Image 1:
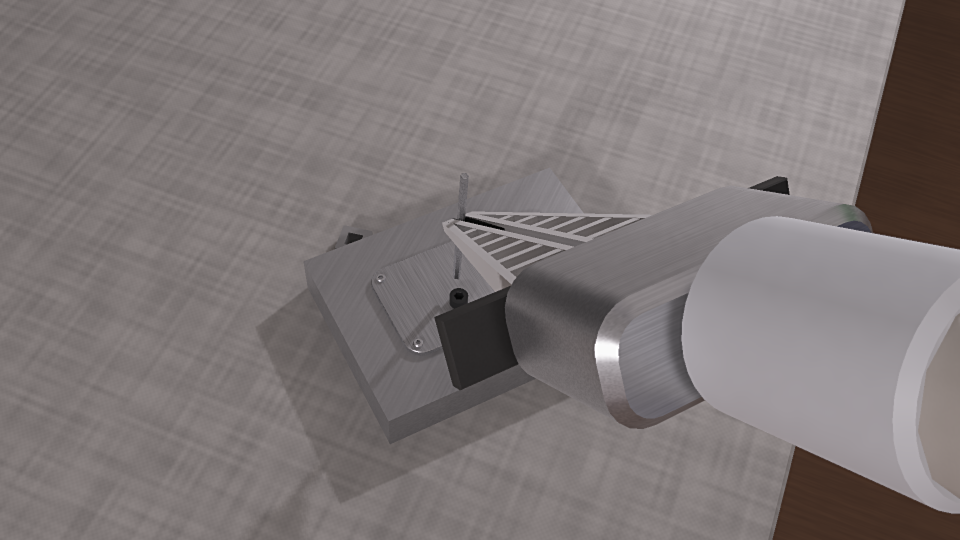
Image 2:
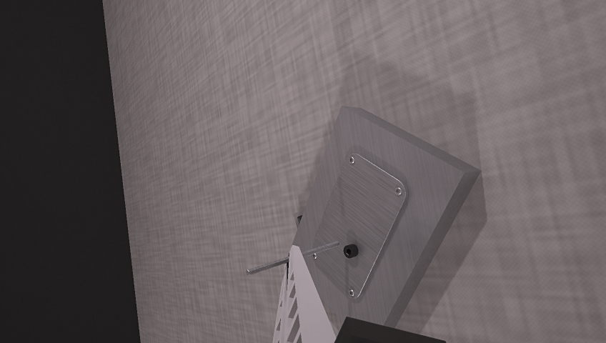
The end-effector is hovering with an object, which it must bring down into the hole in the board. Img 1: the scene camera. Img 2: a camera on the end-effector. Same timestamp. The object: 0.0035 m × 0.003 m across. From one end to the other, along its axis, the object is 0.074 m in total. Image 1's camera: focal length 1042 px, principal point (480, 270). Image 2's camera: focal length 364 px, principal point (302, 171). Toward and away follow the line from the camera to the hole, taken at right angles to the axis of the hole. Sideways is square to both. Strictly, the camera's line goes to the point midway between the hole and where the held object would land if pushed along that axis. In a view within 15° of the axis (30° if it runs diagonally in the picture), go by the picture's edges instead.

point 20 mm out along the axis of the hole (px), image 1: (460, 270)
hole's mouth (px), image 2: (348, 251)
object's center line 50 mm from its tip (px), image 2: (281, 261)
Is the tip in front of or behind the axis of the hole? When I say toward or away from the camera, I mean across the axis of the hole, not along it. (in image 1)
behind
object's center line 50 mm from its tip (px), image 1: (461, 211)
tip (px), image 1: (456, 276)
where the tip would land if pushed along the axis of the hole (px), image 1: (456, 282)
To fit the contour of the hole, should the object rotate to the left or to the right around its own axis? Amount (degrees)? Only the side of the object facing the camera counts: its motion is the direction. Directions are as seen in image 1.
Unclear from this view: somewhere between 13° left and 25° right. A closer look or another angle would help.
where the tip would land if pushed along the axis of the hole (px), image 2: (342, 242)
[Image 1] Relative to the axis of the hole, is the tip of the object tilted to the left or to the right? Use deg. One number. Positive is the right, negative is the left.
-1
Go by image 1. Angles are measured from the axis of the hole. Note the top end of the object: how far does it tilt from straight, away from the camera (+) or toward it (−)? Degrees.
-2°
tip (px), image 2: (337, 243)
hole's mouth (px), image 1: (458, 295)
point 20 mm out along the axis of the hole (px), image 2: (327, 258)
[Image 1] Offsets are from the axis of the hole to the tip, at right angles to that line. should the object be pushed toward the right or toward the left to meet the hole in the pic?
toward the right
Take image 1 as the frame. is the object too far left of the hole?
yes
